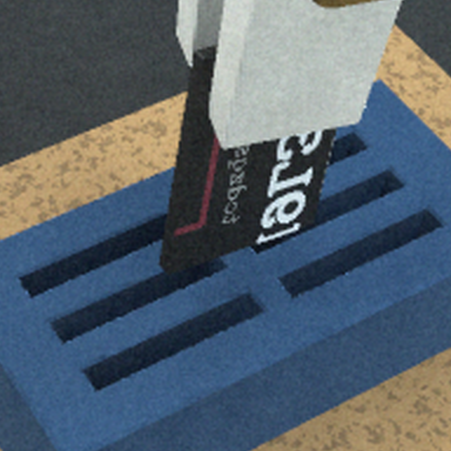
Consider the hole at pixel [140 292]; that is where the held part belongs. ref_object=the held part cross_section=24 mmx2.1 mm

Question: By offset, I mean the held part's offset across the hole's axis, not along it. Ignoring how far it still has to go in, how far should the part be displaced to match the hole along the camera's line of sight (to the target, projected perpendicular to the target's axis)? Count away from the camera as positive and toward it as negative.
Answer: -7.1 mm
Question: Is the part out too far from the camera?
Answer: Yes
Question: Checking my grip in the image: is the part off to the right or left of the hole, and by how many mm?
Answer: Right, 11.6 mm
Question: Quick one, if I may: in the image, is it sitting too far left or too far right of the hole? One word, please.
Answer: right
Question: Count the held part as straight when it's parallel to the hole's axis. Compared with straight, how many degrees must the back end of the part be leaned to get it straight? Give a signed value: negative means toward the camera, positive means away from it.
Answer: -12.8°
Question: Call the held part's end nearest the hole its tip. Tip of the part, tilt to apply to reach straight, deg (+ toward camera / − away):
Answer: -12.8°
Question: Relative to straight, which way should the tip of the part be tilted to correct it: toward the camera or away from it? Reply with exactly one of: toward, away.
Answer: away
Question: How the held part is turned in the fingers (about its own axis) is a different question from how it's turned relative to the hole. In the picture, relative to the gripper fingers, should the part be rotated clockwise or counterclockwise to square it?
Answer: It should be rotated clockwise.
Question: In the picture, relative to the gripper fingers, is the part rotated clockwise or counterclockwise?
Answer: It's rotated counterclockwise.
